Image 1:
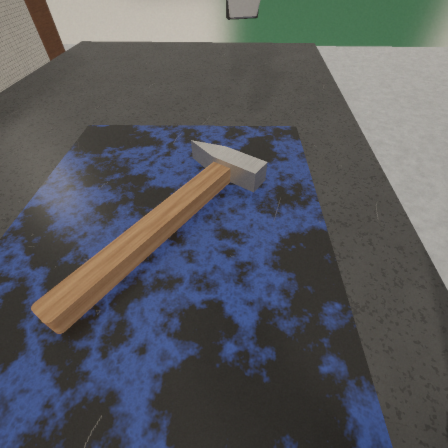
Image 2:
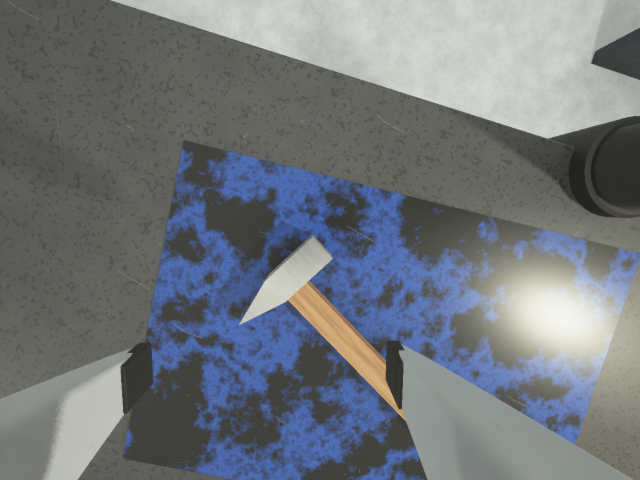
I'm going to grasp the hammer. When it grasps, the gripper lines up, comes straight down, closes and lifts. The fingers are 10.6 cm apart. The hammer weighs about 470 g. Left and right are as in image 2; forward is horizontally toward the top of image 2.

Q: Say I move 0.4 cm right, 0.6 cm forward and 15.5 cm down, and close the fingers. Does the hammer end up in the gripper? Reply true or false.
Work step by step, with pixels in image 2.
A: Open fingertips: (235, 274) and (350, 274)
Their height above the table: 0.8 cm
Way in: clear.
The fingers overlap it by 1.8 cm from their tips.
Width at the pads: 5.3 cm
Once gripped, the pads press on it about 30° from head-on.
Weight: about 470 g
Center of mass: (300, 288), 1.3 cm horizontally from the middle of where it's gripped
The pads can hold that.
Answer: true
